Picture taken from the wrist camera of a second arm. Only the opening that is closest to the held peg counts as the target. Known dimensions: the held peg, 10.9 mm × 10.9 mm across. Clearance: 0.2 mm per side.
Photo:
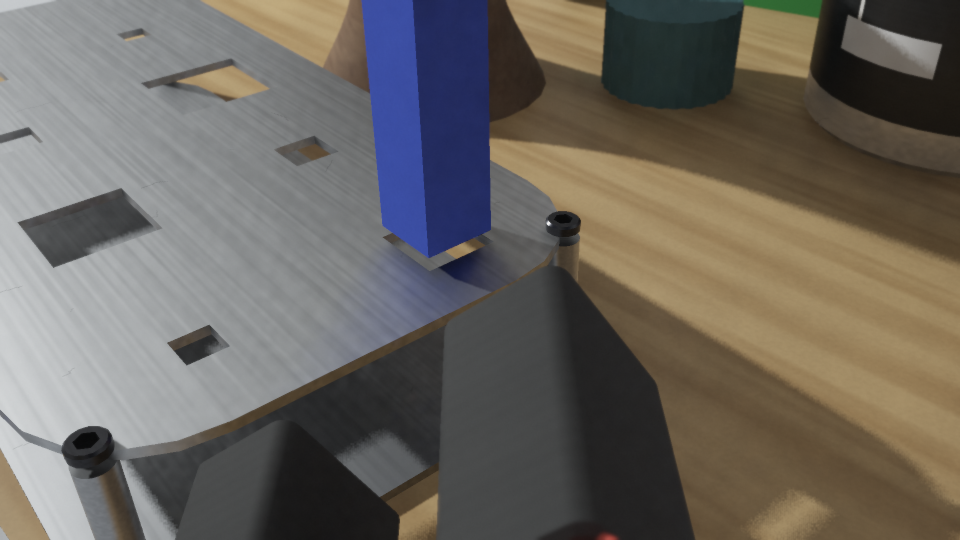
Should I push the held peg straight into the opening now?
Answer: Yes. It's lined up and straight, so slide it straight in.

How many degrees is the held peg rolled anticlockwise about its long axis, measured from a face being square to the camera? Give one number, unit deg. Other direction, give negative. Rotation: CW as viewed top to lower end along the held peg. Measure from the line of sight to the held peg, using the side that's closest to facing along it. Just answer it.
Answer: 35
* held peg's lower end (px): (436, 230)
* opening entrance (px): (437, 239)
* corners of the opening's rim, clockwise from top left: (382, 237), (445, 210), (493, 241), (429, 271)
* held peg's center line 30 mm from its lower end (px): (425, 21)
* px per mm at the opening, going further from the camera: 3.8
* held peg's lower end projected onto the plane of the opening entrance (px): (437, 238)
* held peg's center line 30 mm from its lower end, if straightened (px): (426, 21)
